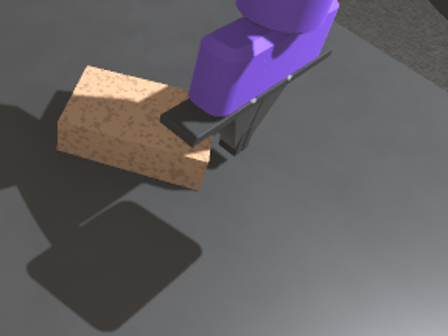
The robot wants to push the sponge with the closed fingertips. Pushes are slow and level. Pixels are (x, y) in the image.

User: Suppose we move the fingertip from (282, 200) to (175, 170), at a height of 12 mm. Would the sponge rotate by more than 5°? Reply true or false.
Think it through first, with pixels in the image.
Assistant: In the image, it goes mostly left.
The center of mass is at (139, 123).
The push's line passes below the center of mass.
Pushing left, below the center of mass, turns it clockwise.
Answer: true
